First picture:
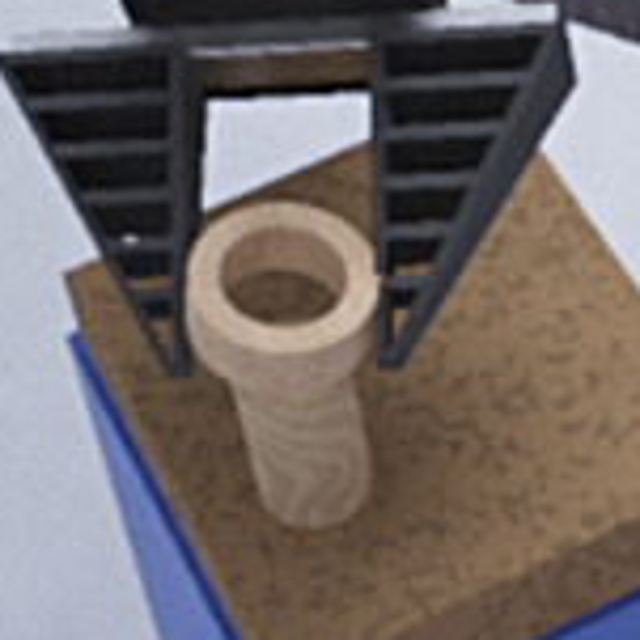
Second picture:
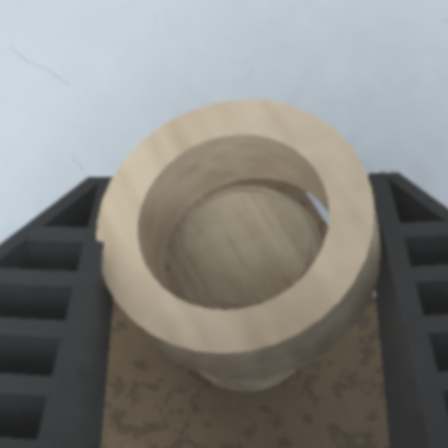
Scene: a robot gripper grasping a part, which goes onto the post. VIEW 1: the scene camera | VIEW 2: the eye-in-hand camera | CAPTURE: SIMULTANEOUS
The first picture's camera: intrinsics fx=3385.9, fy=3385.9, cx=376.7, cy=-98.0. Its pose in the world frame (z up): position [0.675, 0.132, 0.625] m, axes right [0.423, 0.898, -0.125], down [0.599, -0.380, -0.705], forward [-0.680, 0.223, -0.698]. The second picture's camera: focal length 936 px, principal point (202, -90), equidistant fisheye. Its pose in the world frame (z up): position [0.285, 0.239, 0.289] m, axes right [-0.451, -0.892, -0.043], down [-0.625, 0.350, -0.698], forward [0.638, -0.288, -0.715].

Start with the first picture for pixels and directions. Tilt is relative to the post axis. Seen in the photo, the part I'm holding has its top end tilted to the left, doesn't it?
No
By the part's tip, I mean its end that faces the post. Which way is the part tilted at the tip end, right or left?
Left
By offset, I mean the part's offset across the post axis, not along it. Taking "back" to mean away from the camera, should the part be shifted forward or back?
forward
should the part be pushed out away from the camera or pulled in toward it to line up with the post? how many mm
pulled in toward the camera, 4 mm
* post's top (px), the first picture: (287, 356)
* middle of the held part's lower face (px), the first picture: (280, 319)
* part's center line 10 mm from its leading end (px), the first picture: (283, 281)
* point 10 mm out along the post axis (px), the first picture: (278, 319)
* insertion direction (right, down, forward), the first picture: [0.12, 0.70, 0.70]
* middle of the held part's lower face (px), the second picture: (250, 256)
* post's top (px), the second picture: (246, 246)
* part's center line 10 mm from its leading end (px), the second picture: (234, 223)
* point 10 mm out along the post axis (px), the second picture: (245, 213)
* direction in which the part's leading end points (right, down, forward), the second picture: [0.23, 0.68, 0.70]
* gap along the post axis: 5 mm
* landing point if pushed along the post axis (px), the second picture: (250, 273)
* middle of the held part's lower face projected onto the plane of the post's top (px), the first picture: (285, 339)
